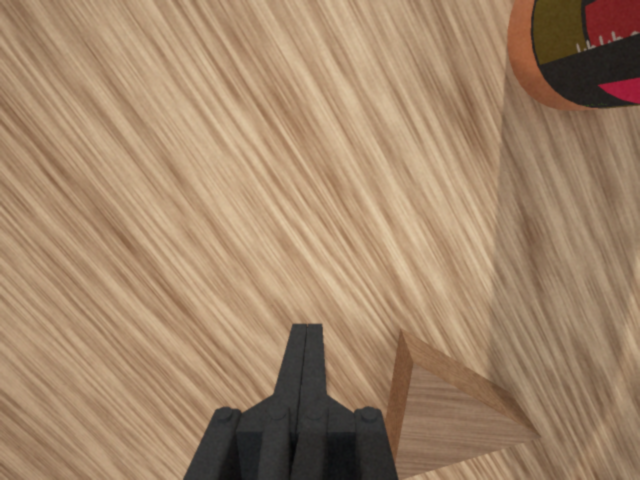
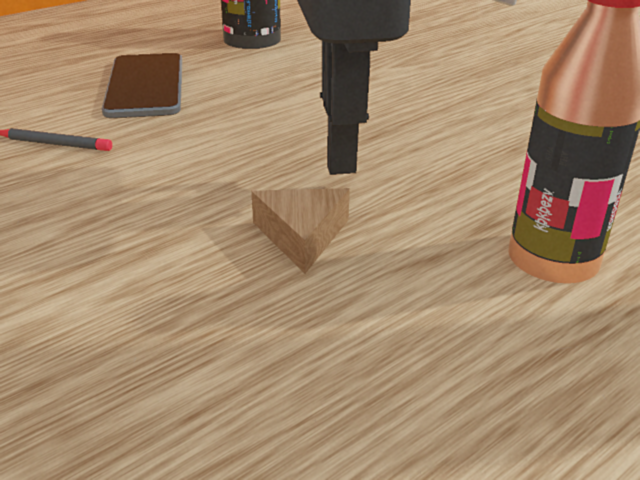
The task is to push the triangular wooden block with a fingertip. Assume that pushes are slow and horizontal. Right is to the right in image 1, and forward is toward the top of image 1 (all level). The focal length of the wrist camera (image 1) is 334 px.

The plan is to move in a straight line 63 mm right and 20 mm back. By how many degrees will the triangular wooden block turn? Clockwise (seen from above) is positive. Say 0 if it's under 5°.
30

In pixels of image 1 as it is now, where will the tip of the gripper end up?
(449, 383)
